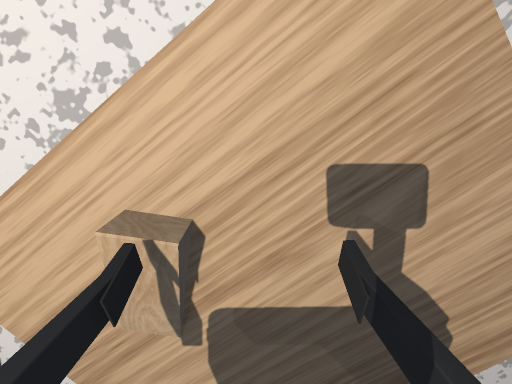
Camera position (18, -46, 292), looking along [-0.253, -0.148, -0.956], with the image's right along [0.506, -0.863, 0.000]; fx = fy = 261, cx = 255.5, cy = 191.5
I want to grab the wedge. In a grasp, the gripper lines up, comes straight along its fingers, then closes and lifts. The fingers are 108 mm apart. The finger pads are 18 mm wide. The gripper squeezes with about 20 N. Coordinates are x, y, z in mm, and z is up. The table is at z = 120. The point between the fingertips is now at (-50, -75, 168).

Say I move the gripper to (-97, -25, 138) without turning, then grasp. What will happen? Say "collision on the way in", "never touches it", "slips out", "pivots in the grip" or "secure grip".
secure grip

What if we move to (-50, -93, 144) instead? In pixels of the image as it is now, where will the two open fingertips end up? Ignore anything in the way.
(181, 247) and (350, 245)

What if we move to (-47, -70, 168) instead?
(131, 246) and (335, 244)

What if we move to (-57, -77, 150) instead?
(149, 250) and (326, 248)
